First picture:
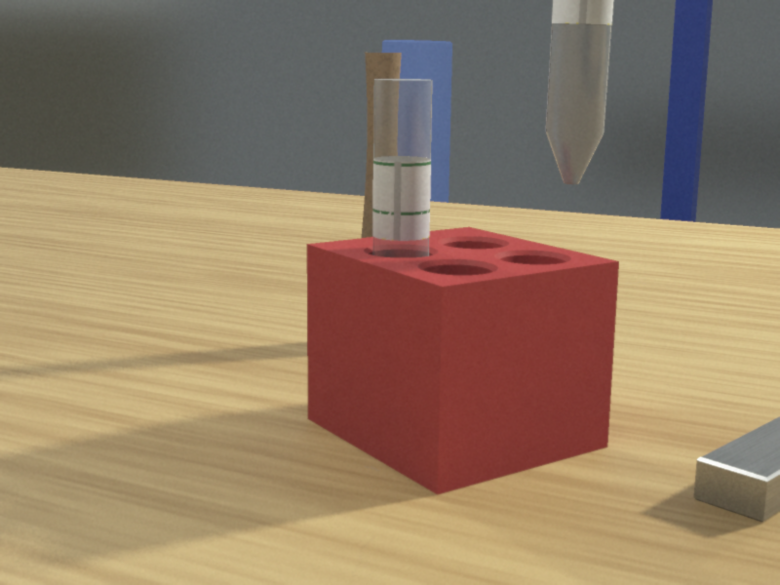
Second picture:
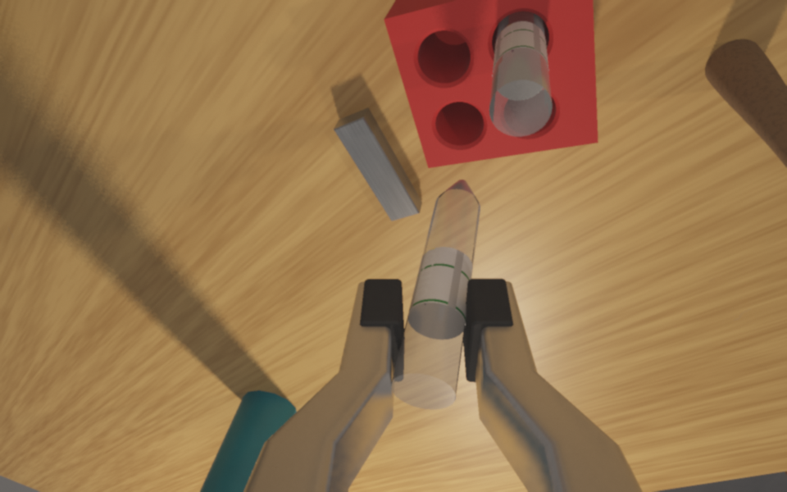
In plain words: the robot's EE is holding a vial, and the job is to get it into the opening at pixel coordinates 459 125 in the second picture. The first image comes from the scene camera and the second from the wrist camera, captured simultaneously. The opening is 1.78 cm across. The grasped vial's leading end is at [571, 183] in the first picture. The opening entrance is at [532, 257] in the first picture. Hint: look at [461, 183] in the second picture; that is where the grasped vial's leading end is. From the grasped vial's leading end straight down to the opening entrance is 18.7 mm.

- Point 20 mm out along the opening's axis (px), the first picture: [536, 181]
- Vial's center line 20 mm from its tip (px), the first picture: [576, 107]
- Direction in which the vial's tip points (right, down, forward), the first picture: [-0.02, 0.97, 0.24]
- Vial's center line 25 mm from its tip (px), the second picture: [453, 230]
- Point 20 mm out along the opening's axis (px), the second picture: [453, 155]
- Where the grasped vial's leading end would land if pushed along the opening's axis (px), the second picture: [466, 155]
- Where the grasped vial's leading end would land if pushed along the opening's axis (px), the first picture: [567, 252]
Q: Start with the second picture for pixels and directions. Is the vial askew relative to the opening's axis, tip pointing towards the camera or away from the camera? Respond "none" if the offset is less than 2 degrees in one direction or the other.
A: none
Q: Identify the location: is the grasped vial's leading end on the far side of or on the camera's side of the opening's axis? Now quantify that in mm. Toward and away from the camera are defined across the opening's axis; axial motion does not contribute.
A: 11.8 mm to the far side
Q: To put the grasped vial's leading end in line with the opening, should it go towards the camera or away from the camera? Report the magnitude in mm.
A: 11.8 mm towards
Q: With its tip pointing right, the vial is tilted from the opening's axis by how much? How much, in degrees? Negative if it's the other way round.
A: +1.2
